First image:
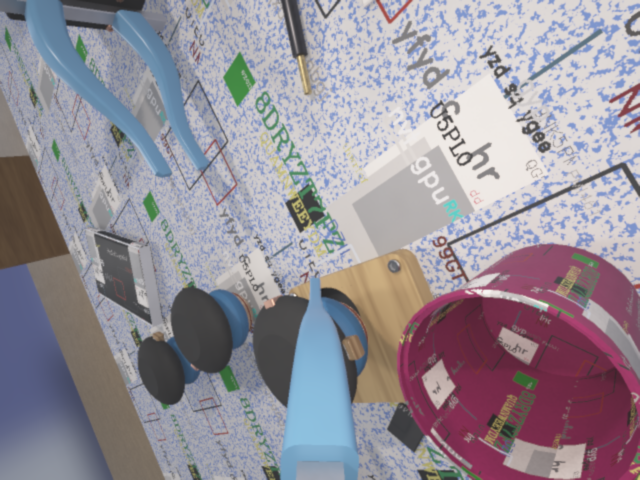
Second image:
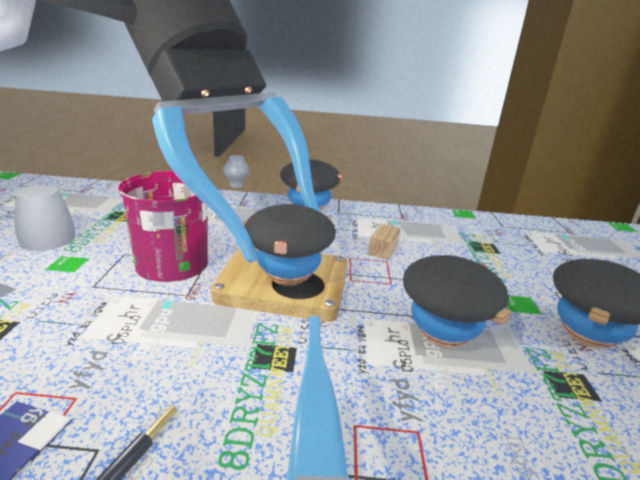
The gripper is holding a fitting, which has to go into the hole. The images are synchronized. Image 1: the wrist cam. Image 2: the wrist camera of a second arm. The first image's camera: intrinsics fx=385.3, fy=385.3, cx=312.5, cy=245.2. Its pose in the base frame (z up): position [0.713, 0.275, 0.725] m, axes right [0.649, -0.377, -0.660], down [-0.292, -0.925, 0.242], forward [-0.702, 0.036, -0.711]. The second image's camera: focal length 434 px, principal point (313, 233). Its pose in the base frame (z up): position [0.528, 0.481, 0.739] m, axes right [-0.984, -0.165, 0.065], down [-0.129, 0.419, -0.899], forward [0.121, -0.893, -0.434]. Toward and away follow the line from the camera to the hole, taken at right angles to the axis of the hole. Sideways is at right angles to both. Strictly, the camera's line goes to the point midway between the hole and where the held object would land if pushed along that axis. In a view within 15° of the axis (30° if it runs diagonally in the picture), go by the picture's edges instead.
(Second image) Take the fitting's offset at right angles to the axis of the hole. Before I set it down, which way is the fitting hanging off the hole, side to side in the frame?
Left

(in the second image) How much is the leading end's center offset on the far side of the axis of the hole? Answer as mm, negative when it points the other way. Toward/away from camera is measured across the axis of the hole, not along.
6.4

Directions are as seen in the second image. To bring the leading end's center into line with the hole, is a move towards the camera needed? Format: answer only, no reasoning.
Yes
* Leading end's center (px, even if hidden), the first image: (348, 327)
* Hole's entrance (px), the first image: (334, 319)
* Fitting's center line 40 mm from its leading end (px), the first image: (292, 363)
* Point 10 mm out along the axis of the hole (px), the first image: (322, 326)
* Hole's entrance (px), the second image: (298, 284)
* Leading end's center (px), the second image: (288, 277)
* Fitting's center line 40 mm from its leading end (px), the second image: (290, 222)
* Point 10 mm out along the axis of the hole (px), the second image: (299, 271)
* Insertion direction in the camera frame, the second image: [-0.06, 0.90, 0.43]
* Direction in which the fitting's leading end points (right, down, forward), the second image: [-0.06, 0.90, 0.43]
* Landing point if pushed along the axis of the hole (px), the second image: (288, 278)
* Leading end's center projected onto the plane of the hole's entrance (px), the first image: (349, 326)
